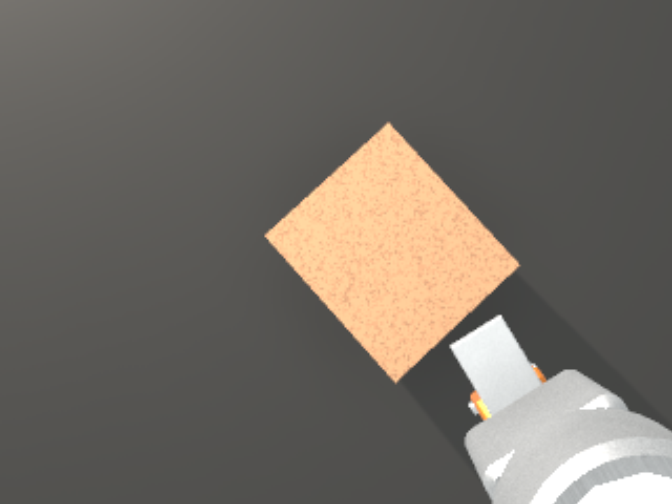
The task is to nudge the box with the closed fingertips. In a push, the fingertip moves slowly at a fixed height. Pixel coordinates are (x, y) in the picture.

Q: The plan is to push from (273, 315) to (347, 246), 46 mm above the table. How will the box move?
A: It slides, and turns clockwise by about 10° (seen from above).
